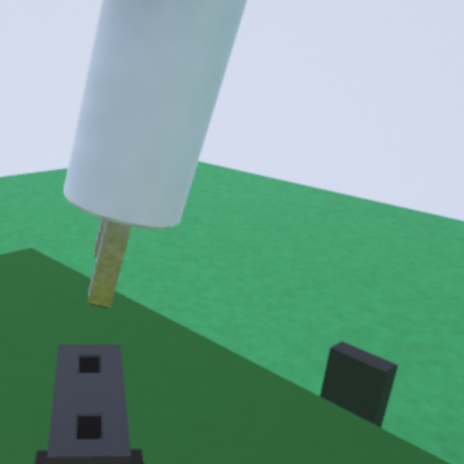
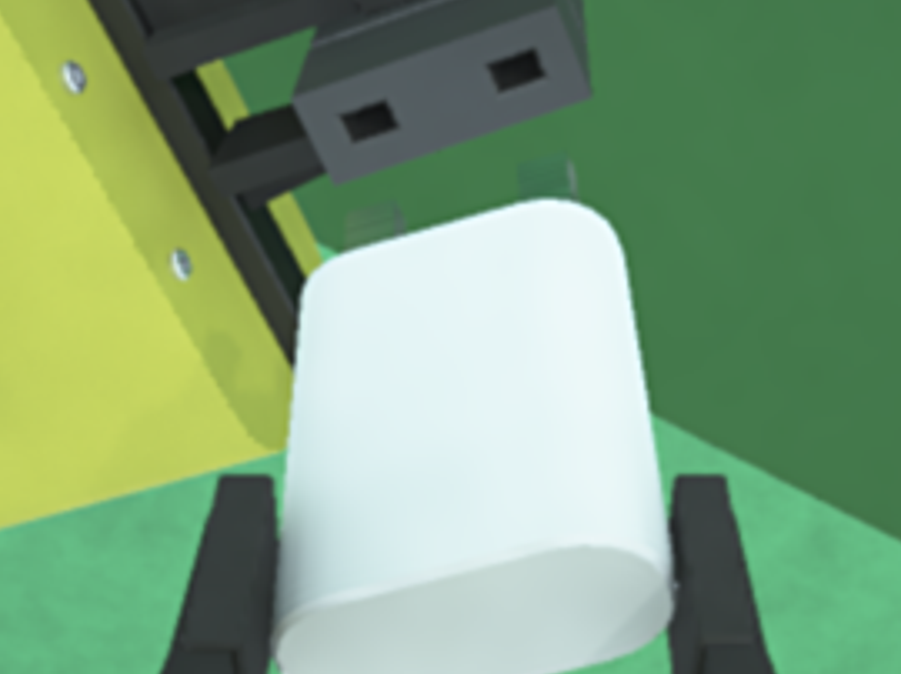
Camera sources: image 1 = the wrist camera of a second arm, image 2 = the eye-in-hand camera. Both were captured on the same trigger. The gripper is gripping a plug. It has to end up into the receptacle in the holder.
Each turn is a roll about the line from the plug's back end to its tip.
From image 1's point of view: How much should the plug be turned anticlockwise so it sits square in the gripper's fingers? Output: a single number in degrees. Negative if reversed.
-20
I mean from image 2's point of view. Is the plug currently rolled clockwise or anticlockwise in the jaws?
Anticlockwise
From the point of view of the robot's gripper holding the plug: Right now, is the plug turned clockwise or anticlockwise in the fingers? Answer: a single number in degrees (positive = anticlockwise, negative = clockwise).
20
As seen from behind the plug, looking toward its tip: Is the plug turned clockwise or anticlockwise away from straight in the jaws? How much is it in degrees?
20 deg anticlockwise
